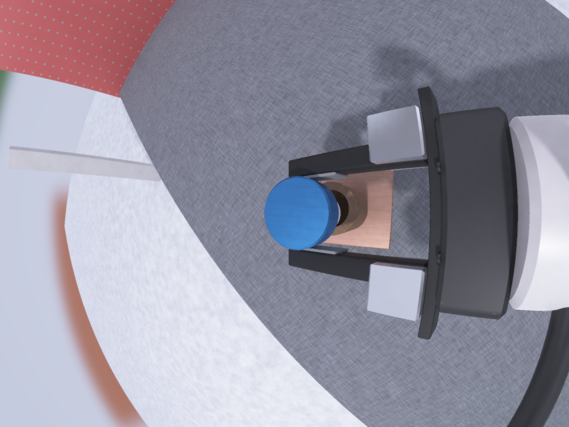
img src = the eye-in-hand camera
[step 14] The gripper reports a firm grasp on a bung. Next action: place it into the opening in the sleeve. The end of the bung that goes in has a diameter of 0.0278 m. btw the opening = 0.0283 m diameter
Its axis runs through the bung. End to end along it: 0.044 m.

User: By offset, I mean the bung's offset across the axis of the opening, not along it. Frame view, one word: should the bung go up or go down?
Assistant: up

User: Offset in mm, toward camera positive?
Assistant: -1.2 mm

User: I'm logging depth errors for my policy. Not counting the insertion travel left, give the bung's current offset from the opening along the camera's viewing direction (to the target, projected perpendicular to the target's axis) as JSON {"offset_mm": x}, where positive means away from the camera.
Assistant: {"offset_mm": 1.2}
